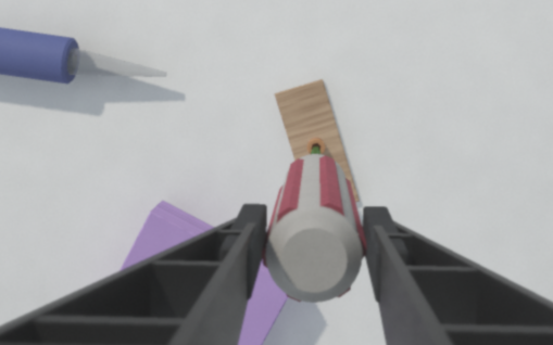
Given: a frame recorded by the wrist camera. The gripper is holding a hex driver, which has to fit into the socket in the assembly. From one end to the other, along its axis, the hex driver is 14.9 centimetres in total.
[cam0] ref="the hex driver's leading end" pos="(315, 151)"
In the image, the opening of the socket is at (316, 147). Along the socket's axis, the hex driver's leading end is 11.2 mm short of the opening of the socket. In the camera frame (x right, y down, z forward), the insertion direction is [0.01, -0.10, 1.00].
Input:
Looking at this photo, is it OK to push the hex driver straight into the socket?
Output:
No. Roll the hex driver 18 degrees counterclockwise, as seen from its tail end. Then guide it straight in.

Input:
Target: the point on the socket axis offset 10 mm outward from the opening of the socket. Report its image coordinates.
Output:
(316, 151)

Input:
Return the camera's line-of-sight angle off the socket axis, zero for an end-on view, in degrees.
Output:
7 degrees

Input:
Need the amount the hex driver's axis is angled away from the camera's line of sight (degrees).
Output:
8 degrees

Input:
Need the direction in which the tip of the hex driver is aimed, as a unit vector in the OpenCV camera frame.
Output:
[0.01, -0.10, 1.00]

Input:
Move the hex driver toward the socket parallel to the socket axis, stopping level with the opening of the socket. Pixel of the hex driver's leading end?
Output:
(316, 147)
